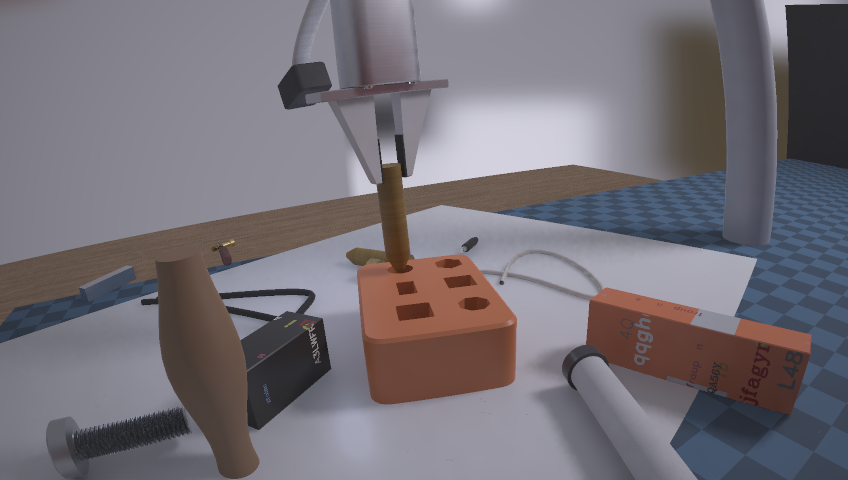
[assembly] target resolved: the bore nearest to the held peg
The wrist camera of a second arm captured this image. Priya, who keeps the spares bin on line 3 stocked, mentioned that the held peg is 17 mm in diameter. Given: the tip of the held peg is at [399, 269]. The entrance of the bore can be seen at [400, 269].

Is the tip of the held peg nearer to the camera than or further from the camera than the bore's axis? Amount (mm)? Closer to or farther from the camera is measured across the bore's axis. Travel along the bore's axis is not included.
nearer, 2 mm
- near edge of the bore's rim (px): [400, 273]
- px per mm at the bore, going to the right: 1.5
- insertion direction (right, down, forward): [0.06, 0.96, 0.29]
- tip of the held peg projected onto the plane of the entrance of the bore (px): [399, 269]
